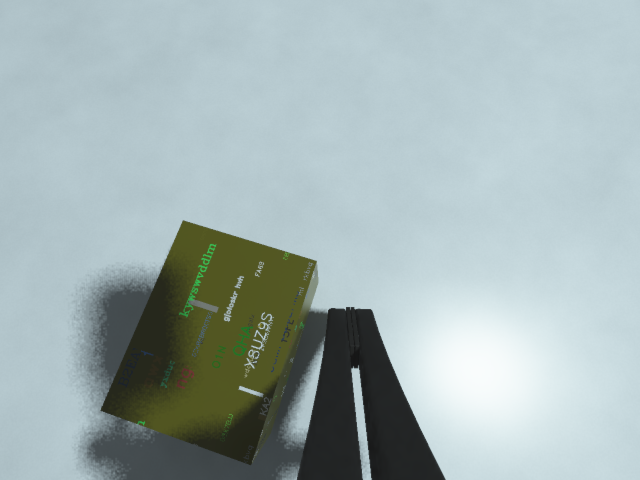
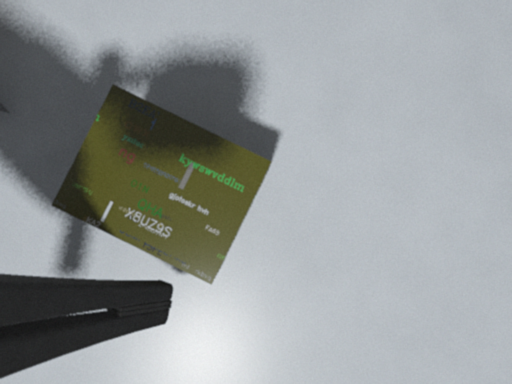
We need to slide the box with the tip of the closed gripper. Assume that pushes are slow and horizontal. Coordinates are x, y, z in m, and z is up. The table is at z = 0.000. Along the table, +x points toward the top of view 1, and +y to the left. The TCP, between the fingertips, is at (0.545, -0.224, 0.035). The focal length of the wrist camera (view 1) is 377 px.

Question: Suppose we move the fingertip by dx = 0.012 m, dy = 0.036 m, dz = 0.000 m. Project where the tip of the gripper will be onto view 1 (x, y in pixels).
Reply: (260, 286)

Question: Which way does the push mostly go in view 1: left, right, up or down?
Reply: left

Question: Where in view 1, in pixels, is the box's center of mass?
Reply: (229, 334)

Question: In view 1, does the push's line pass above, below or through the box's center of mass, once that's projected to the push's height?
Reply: Above it

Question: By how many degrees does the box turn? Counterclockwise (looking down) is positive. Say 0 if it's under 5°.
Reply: 24
